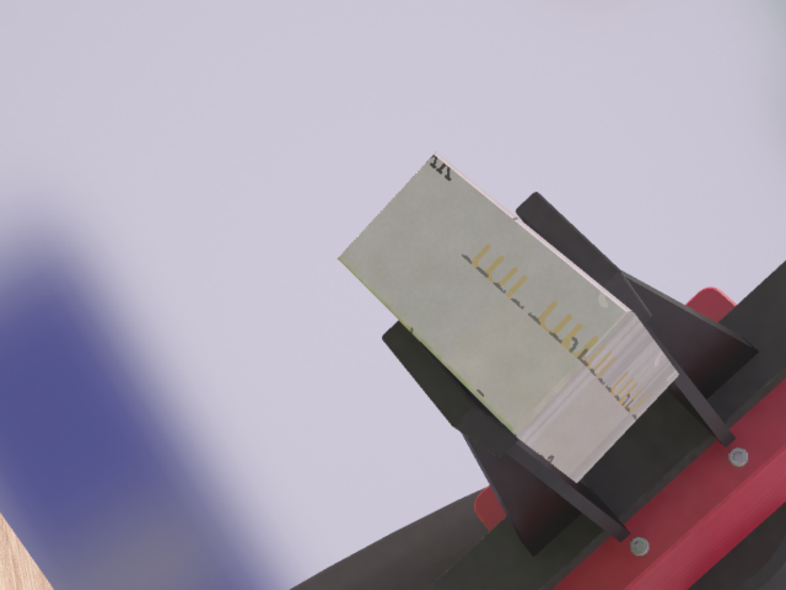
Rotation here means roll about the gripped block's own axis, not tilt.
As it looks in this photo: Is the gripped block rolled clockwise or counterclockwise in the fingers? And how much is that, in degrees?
counterclockwise, 4.4°

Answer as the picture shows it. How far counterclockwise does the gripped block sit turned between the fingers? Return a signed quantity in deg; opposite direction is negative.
4.4

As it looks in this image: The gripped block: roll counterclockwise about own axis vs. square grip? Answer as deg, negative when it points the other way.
4.4
